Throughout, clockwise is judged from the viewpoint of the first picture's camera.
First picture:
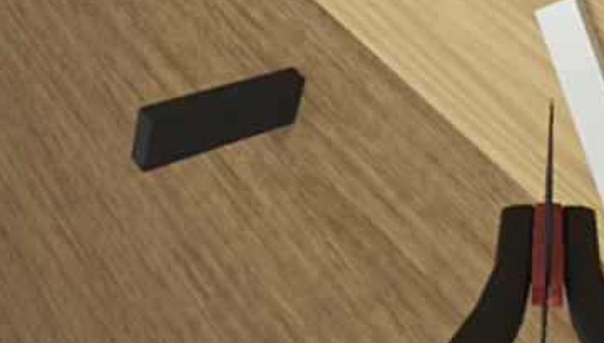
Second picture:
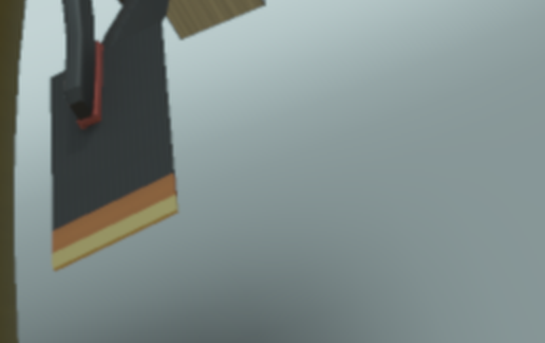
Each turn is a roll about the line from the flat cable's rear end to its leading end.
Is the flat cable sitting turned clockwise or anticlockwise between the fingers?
clockwise
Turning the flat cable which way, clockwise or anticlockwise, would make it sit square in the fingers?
anticlockwise
